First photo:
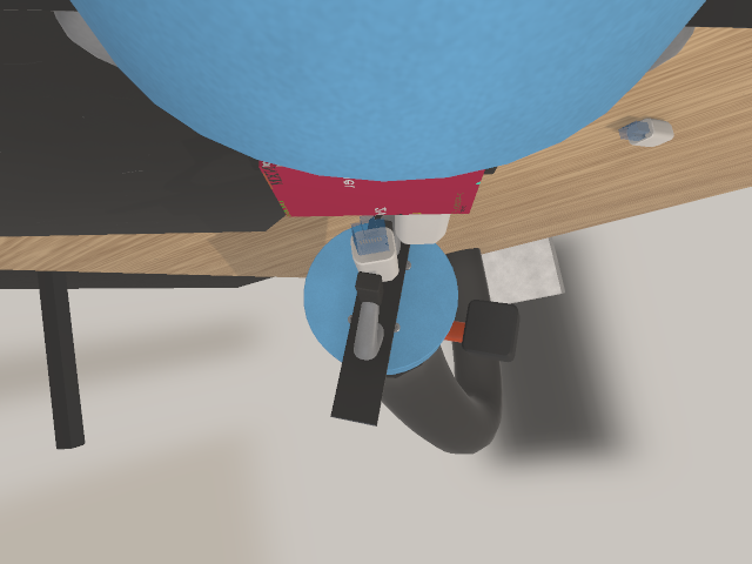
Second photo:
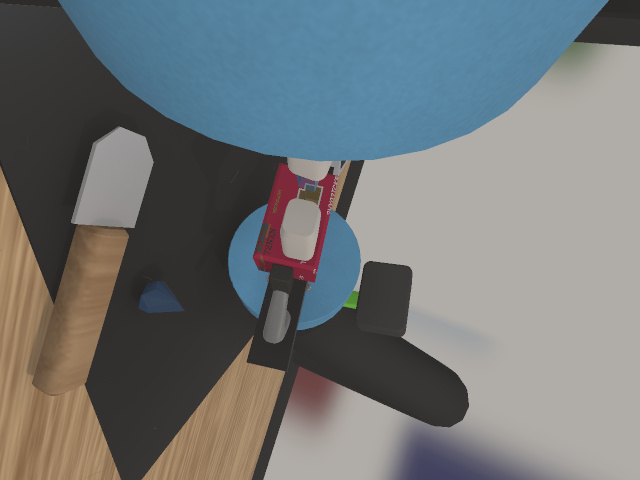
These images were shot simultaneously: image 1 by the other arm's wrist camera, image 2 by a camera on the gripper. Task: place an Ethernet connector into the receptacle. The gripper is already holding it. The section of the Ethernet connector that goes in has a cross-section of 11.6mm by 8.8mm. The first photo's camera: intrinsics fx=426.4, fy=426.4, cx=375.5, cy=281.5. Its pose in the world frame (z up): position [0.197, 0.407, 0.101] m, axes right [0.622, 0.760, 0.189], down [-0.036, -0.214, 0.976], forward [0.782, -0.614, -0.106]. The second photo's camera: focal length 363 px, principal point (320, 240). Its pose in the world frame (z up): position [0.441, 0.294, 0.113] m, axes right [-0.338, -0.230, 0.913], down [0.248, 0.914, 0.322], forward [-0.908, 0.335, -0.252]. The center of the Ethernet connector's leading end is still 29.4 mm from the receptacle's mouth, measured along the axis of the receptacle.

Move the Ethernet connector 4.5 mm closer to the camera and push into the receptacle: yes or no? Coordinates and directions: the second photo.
No. That move goes the wrong way. Tilt the Ethernet connector's tail end 2° farther from the camera, pivoting on its tip. Twist it 9° counterclockwise, as seen from its tail end. Shift the Ethernet connector 4.5 mm farther from the camera. Then push it straight in.
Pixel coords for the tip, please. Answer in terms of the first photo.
(368, 229)
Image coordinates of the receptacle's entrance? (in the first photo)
(345, 185)
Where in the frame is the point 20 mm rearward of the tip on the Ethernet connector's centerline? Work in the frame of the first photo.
(374, 249)
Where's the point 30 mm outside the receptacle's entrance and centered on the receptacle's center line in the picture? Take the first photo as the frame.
(355, 229)
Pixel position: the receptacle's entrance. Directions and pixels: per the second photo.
(311, 198)
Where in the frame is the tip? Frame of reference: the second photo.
(311, 176)
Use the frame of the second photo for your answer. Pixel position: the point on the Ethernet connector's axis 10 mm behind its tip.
(312, 164)
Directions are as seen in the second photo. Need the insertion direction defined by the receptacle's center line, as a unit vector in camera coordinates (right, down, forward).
[-0.06, 0.31, 0.95]
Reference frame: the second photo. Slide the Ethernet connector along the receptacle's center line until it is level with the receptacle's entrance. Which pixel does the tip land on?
(309, 206)
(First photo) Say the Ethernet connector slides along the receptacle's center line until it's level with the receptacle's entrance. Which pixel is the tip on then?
(361, 185)
